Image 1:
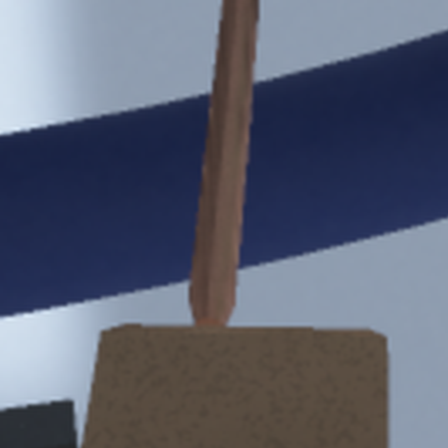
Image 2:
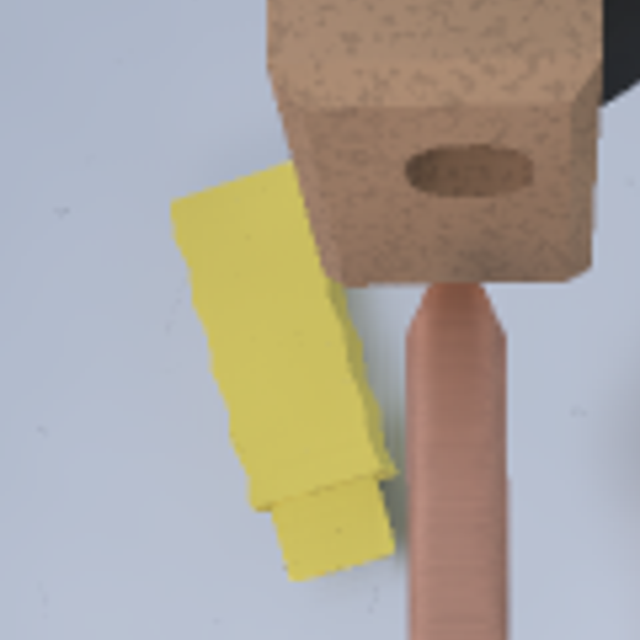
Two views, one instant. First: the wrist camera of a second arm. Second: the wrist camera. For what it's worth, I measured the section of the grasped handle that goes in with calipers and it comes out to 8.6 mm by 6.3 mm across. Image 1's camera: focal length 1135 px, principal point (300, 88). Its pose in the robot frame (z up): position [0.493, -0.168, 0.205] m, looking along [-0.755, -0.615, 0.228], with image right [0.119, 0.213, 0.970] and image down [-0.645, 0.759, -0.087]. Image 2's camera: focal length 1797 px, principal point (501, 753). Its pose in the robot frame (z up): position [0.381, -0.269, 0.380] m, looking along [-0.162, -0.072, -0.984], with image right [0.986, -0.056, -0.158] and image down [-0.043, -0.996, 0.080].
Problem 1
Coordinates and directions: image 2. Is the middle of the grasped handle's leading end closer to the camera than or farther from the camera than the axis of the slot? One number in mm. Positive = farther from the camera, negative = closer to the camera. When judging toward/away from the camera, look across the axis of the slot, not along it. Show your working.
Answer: Image 2: leading end at (455, 291), slot at (470, 172)
Image 1: leading end at (209, 327), slot at (289, 357)
Let g be the gap along the axis, d the offset away from image 2's camera, and s the offset to the right in image 2
s ≈ -1.4 mm
In image 2 it looks 9.8 mm out along the axis: 0.88 g + 0.47 d = 9.8
In image 1 it looks -11.2 mm across the axis (right is positive): -1.0 d - 0.09 s = -11.2
Solving: g = 5.1 mm, d = 11.3 mm
=> 11.3
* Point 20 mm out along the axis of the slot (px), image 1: (295, 229)
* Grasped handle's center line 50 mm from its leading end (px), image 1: (235, 56)
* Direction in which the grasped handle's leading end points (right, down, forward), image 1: [-0.04, 0.76, -0.65]
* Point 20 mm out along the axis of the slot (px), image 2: (473, 408)
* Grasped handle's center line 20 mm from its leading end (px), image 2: (457, 515)
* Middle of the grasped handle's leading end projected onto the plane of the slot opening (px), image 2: (454, 236)
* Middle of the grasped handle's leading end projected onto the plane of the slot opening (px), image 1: (205, 361)
